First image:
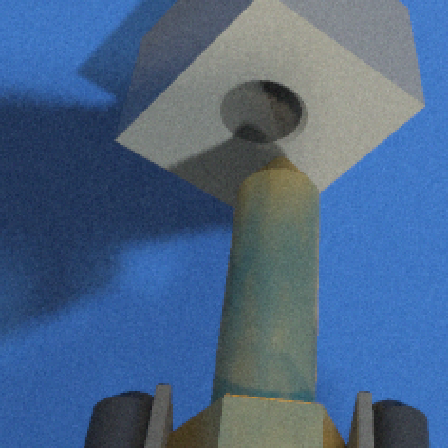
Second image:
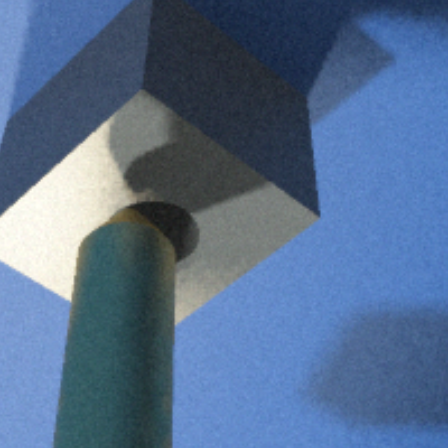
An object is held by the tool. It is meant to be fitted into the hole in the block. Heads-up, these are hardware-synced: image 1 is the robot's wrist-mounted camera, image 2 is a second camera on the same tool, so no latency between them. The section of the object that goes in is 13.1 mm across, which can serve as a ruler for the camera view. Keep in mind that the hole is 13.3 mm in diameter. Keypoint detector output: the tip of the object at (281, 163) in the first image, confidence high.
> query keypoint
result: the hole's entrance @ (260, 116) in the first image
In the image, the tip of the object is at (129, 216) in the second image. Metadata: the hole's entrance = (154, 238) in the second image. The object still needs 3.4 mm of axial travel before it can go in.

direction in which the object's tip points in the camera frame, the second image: [-0.03, -0.58, 0.81]

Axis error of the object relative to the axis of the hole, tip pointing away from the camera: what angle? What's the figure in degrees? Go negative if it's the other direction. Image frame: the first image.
0
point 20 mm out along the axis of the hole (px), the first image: (254, 207)

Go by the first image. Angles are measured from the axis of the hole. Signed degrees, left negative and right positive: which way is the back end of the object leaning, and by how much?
-2°

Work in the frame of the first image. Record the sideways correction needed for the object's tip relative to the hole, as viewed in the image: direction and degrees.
Left, 2°
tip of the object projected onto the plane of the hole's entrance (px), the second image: (131, 200)
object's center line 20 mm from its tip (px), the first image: (274, 259)

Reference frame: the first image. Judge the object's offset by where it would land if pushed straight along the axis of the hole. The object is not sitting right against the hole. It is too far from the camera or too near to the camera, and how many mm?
Too far from the camera, by 7.2 mm.

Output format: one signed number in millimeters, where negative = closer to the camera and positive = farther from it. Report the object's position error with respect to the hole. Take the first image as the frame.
7.2
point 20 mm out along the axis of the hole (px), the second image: (145, 347)
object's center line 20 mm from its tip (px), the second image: (121, 329)
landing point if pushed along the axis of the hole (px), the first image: (281, 149)
